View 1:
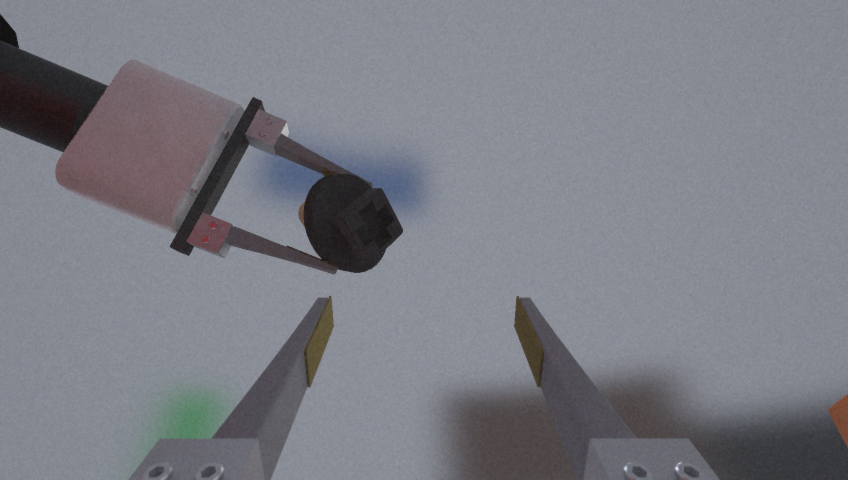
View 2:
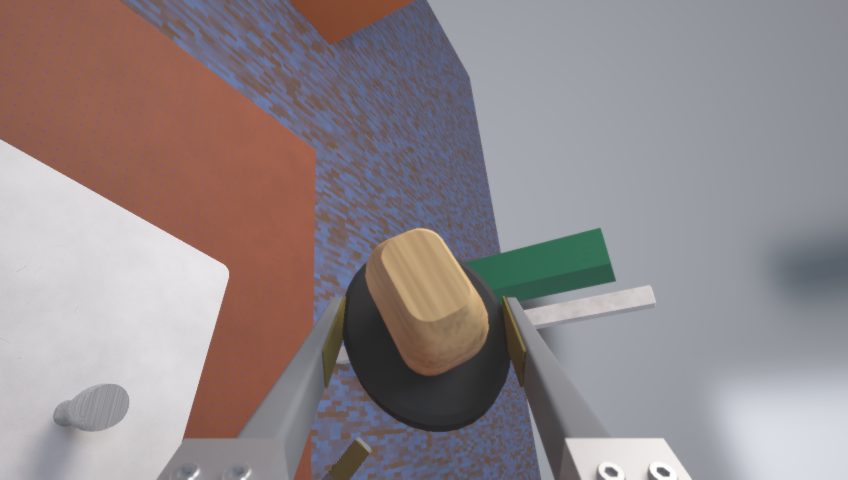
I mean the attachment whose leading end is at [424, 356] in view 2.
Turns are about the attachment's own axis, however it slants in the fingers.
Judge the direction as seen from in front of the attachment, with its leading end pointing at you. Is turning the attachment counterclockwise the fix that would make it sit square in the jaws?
yes

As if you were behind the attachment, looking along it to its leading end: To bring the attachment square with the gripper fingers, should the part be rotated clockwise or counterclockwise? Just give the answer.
clockwise

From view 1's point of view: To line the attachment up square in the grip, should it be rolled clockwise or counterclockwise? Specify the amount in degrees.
counterclockwise, 27 degrees
